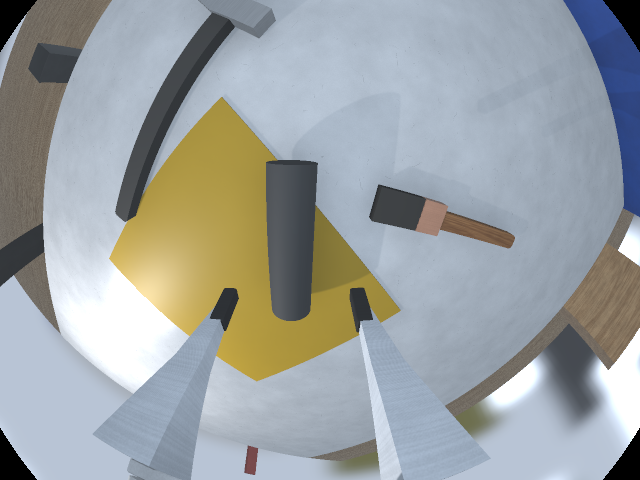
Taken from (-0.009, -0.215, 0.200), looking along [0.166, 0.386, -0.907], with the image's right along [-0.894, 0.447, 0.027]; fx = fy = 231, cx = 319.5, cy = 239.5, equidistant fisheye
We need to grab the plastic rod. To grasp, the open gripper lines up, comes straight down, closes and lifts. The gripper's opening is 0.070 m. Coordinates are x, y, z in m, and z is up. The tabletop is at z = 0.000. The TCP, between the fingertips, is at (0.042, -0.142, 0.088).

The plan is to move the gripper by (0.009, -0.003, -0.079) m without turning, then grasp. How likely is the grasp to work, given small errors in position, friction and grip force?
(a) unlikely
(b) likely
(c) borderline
b

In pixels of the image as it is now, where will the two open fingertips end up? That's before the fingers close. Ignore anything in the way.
(252, 241) and (327, 240)

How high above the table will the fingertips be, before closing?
0.009 m
